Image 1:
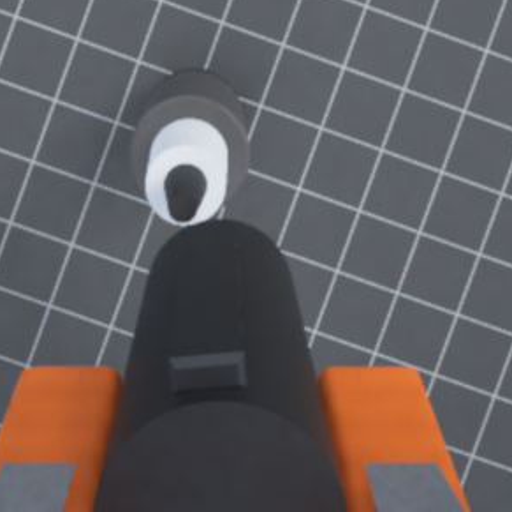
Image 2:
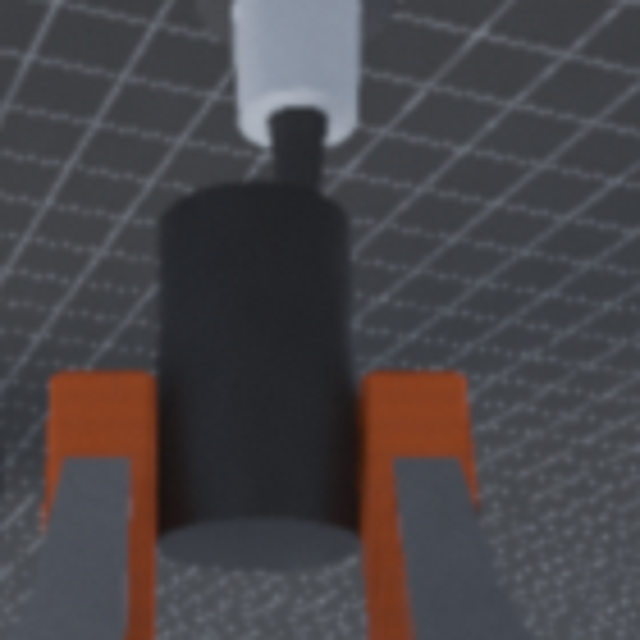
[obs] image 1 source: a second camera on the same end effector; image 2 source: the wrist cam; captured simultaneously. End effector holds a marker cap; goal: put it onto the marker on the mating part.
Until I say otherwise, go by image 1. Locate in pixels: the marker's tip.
(182, 209)
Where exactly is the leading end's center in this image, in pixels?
(219, 291)
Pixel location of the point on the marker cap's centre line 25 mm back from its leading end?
(219, 463)
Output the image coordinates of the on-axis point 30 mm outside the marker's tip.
(164, 357)
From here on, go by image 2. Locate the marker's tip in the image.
(298, 199)
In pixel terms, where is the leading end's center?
(253, 225)
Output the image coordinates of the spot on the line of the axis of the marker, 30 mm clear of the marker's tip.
(301, 493)
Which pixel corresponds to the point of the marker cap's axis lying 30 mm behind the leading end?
(258, 541)
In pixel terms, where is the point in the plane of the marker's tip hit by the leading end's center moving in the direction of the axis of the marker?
(253, 162)
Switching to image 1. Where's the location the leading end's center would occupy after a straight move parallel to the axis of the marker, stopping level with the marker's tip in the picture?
(219, 264)
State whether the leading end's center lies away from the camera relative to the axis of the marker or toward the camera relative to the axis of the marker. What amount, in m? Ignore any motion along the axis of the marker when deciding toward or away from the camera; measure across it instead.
away, 0.0071 m
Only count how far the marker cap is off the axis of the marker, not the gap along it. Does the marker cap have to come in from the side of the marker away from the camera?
Yes
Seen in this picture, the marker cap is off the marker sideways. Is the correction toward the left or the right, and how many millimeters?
Toward the left, 5.0 mm
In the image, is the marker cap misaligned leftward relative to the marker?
No
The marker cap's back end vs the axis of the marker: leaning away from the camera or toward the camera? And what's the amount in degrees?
0.0°
